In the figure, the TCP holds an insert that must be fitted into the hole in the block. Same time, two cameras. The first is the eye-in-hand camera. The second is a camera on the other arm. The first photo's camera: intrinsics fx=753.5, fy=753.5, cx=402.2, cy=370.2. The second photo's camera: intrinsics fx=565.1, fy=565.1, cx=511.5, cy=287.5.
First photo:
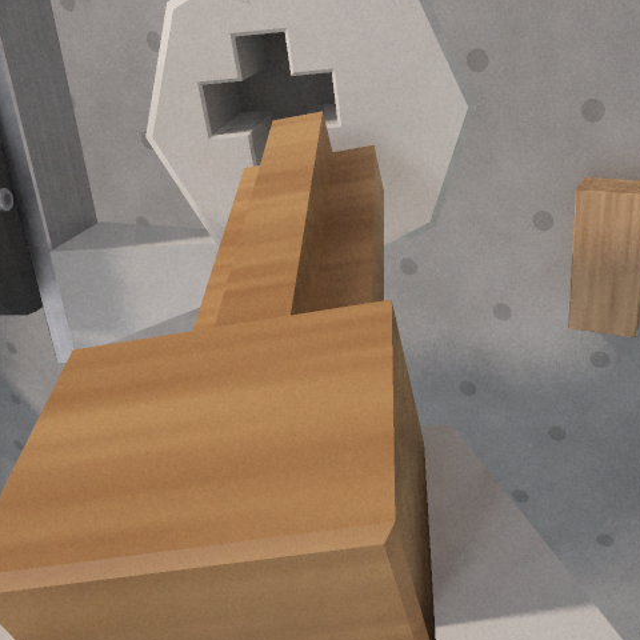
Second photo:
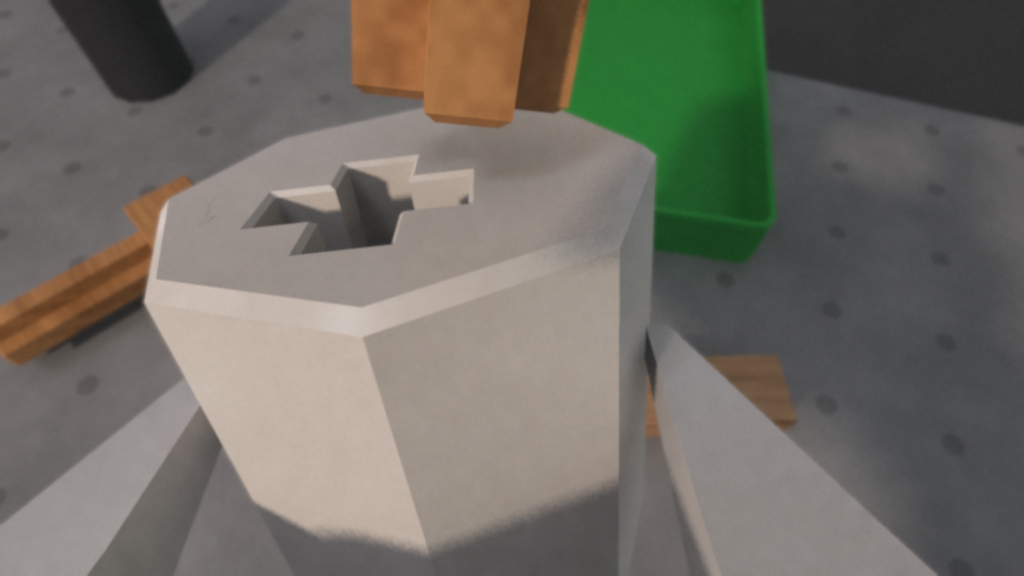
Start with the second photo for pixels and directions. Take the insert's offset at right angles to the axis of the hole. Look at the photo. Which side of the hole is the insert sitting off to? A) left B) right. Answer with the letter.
B
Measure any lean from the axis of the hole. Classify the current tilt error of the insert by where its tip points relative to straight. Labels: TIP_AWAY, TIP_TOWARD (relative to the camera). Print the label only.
TIP_AWAY
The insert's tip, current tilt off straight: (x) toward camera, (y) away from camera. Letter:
y
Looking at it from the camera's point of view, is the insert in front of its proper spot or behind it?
behind
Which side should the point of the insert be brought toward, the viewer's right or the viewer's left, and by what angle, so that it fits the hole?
The viewer's right, 14°
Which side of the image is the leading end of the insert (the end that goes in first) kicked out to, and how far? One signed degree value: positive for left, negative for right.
14°
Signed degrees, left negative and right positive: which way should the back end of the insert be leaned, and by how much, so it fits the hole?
-14°
